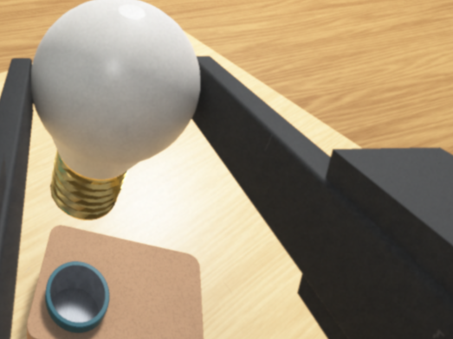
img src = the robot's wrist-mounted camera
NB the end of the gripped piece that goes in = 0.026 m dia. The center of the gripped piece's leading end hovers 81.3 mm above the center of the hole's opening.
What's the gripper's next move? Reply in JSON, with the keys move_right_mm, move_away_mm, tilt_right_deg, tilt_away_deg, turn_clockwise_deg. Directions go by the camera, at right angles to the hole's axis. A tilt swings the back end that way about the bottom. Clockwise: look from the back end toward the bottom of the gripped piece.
{"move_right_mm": 4.2, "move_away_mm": -0.2, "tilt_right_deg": -4, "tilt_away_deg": 1, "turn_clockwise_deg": 0}
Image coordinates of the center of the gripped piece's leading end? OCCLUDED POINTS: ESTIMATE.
[83, 191]
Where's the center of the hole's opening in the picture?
[77, 292]
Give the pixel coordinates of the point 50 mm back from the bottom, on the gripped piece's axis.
[109, 95]
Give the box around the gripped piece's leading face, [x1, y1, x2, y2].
[52, 165, 114, 219]
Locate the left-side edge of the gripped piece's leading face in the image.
[53, 184]
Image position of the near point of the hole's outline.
[73, 321]
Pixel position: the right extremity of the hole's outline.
[105, 298]
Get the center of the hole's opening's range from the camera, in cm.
23.3 cm
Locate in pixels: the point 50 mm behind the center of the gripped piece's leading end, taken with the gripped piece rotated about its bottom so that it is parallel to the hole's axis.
[98, 90]
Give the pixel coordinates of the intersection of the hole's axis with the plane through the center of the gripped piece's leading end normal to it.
[94, 193]
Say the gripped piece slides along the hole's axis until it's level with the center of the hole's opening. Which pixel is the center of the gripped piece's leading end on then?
[69, 289]
